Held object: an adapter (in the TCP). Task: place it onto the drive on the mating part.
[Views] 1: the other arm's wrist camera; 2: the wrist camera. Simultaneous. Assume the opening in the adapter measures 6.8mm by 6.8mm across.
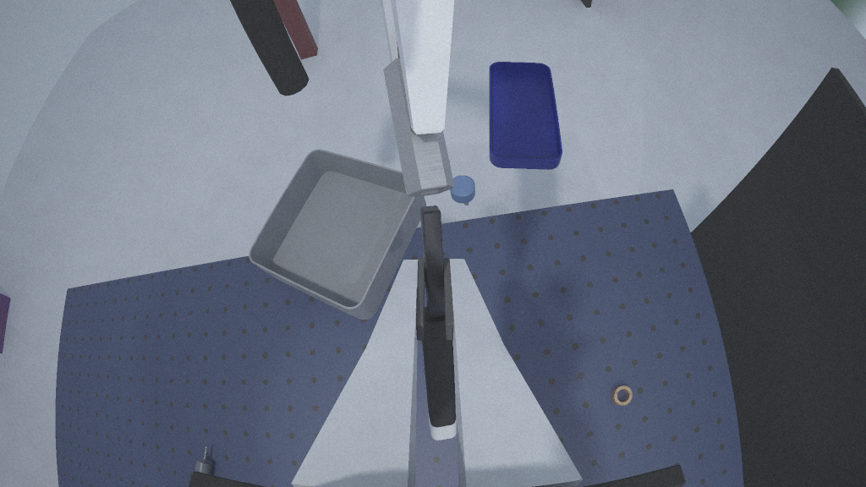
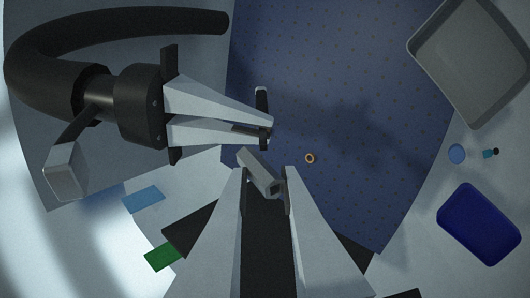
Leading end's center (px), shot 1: (431, 191)
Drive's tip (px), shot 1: (430, 208)
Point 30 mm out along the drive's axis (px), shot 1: (424, 121)
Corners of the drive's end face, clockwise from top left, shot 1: (421, 206), (436, 205), (439, 210), (423, 211)
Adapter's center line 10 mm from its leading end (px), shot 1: (424, 160)
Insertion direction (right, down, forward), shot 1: [0.06, 0.91, 0.41]
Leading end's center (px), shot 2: (245, 154)
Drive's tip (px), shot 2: (263, 147)
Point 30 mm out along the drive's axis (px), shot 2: (264, 174)
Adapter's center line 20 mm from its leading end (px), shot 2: (257, 169)
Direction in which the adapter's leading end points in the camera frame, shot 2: [-0.45, -0.43, 0.78]
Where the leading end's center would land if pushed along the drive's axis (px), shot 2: (245, 147)
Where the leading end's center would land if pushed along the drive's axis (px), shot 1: (432, 222)

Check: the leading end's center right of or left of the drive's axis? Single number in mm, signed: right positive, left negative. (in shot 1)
0.6

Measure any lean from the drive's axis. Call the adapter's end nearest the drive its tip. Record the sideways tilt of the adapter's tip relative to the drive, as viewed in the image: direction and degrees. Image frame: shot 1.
Right, 8°

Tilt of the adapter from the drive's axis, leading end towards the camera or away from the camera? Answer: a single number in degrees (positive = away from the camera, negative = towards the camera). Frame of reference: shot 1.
-25

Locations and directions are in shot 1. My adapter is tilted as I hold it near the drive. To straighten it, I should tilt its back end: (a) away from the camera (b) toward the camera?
b

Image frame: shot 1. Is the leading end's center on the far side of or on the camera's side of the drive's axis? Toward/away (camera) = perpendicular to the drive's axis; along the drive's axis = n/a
Camera's side

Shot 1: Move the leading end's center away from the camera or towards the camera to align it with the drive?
Away

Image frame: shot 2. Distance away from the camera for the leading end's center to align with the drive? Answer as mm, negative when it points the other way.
0.5
